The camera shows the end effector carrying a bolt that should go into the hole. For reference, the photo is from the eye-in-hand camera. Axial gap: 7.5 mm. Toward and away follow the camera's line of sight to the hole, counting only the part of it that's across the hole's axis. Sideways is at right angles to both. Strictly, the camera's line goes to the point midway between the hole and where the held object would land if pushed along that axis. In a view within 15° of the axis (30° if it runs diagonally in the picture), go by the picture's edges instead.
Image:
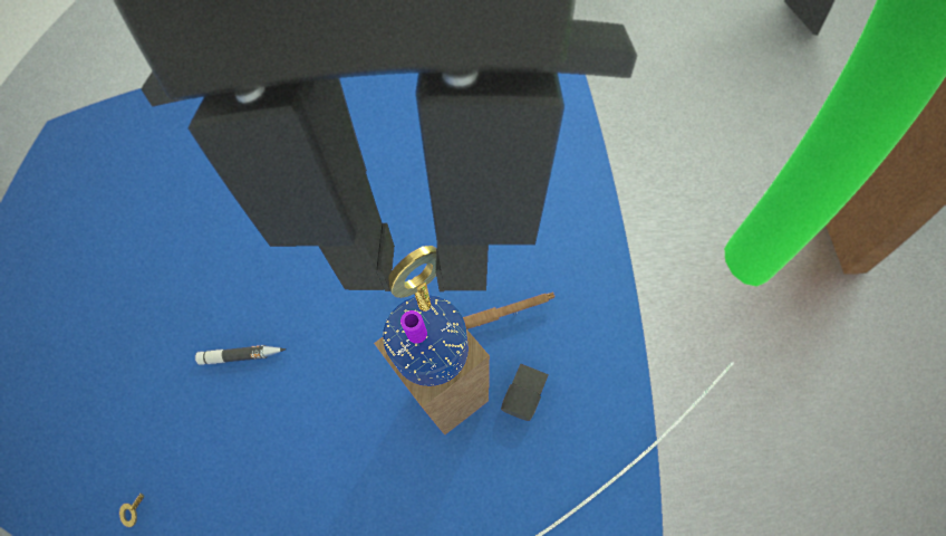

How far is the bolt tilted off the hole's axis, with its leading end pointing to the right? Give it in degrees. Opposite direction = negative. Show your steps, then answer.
Leading end at x=424, y=305
30 mm back along its center line: x=414, y=268
If it were straight, that would be at x=412, y=268
The difference has a component of 1.7 px to the right
At about 3.14 px/mm, that's 1.7 / 3.14 = 0.5 mm
Its top leans asin(0.5 / 30) = 1° that way, so its leading end points to the left
=> -1

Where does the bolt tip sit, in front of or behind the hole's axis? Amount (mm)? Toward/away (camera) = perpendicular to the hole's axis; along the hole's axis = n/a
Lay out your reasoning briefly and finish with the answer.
Leading end at x=424, y=305, hole at x=411, y=320
Gap along the axis ≈ 7.5 mm
Pushed straight in, it lands at x=427, y=312
Its miss has a component of 1.7 px away from the viewer
Scale that way ≈ 2.34 px/mm
Offset = 1.7 / 2.34 = 0.7 mm
=> Behind, 0.7 mm
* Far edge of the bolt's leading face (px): x=422, y=299
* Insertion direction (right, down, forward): [0.03, 0.47, 0.88]
